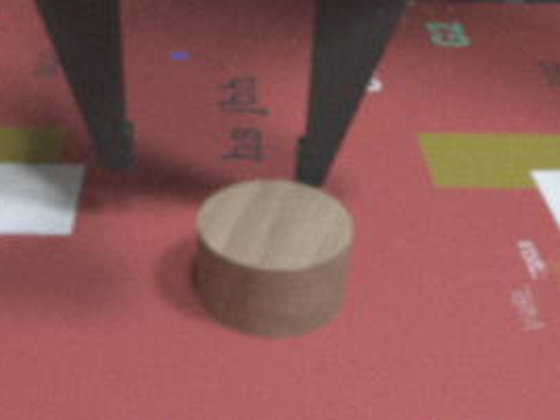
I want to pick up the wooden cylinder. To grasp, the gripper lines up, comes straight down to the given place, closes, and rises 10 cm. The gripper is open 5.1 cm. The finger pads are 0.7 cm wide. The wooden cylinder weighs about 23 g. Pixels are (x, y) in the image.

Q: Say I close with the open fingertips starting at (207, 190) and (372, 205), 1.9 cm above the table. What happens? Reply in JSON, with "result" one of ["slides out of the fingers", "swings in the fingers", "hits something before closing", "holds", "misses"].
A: {"result": "slides out of the fingers"}
